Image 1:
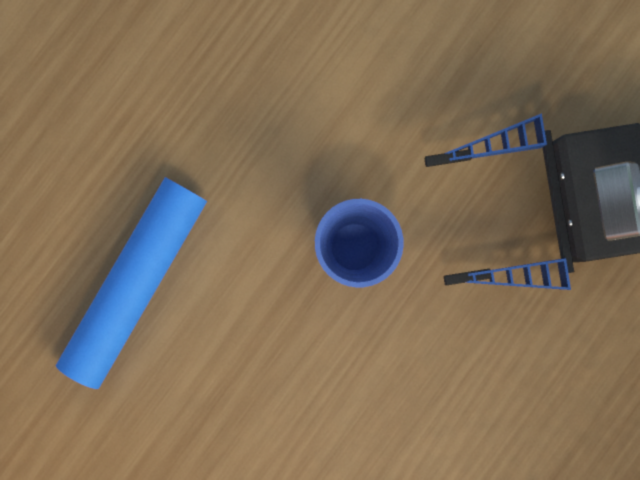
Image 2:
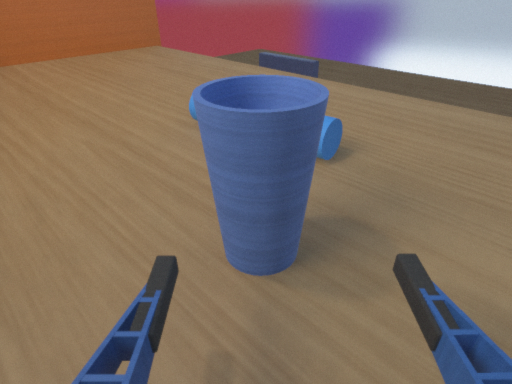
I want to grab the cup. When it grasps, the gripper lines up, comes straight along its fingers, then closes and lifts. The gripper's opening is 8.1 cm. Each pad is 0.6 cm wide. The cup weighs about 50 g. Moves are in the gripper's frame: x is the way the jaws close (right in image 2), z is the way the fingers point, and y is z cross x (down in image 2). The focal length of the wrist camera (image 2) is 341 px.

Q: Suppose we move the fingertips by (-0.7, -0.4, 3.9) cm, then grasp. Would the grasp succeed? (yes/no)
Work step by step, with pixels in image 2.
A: Open fingertips: (177, 199) and (351, 198)
Their height above the table: 4.9 cm
Way in: clear.
The fingers overlap it by 0.5 cm from their tips.
They meet a corner or a slope.
That's too steep for friction to hold.
Answer: no
